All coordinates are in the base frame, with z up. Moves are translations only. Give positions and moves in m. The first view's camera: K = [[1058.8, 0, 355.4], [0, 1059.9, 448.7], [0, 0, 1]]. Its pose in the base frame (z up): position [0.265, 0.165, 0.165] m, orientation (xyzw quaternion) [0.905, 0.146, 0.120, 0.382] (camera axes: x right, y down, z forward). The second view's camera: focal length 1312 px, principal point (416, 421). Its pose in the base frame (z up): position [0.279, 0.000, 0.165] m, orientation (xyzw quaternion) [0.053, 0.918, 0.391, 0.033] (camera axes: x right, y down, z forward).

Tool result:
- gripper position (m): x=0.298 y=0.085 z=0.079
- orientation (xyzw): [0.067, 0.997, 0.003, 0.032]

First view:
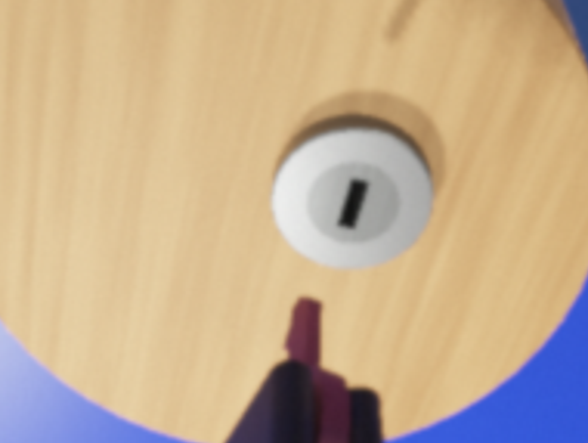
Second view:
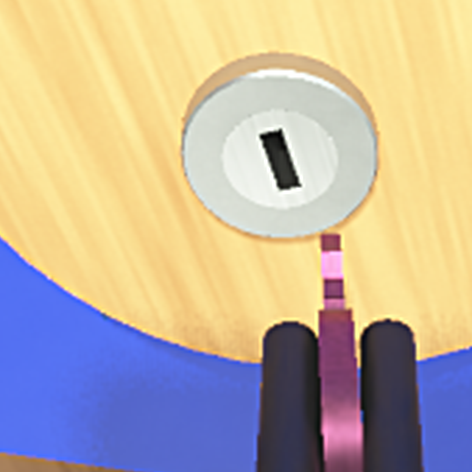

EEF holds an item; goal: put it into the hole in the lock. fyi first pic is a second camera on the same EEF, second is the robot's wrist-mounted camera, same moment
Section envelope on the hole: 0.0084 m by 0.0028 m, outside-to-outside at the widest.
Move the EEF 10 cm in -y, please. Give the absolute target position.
x=0.298 y=-0.015 z=0.079
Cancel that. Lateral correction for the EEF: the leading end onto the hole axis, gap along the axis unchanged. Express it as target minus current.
x=0.006 y=0.004 z=0.001
